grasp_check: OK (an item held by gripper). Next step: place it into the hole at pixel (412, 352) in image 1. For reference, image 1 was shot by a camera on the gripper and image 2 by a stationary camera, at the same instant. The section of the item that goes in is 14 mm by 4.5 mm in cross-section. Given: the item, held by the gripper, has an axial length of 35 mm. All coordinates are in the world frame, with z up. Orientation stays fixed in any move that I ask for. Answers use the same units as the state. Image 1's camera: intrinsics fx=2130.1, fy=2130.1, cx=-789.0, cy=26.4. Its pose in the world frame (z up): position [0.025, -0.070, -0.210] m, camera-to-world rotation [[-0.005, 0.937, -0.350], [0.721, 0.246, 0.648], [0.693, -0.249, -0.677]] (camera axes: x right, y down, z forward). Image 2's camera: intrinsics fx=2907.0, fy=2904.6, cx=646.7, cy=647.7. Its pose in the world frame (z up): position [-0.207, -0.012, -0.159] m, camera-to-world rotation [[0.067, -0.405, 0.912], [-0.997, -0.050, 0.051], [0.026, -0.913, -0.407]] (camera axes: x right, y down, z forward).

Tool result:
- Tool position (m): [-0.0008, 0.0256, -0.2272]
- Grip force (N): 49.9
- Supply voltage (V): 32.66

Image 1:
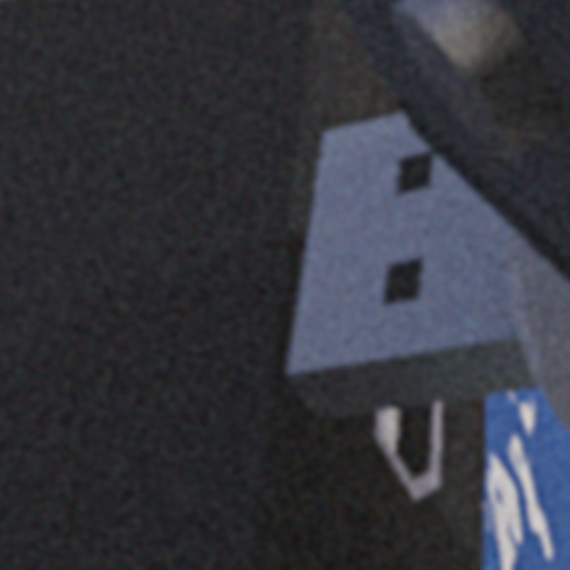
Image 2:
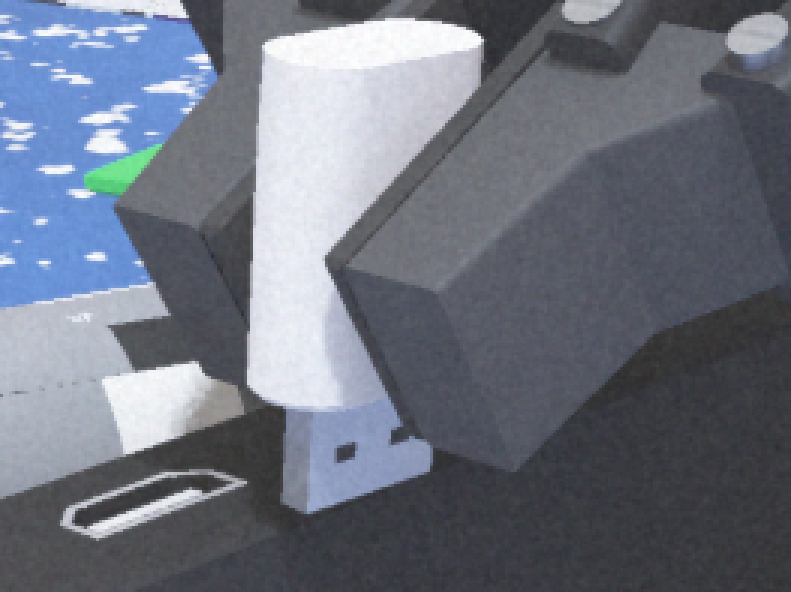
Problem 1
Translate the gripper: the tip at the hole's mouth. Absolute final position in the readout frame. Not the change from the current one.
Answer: [-0.0007, 0.0418, -0.2293]
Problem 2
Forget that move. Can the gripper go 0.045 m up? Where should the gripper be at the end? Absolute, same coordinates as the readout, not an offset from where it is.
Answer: [-0.0008, 0.0256, -0.1822]
